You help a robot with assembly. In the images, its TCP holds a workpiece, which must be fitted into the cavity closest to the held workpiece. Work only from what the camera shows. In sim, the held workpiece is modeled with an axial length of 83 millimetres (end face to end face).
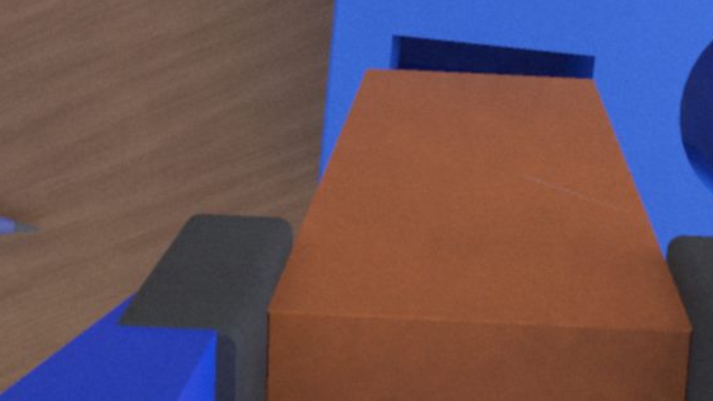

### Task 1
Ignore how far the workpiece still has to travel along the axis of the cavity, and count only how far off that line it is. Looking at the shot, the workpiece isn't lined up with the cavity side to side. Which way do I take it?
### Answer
Right

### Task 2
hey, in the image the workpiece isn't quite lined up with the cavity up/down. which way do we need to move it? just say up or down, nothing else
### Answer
down

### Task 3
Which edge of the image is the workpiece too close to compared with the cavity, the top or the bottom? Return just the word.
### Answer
top

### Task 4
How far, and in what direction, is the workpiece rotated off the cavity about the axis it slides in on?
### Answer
3 degrees counterclockwise

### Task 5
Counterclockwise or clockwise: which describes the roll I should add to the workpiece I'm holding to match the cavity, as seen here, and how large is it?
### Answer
Clockwise, 3°.

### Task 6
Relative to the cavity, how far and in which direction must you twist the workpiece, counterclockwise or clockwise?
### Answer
Twist it 3° clockwise.
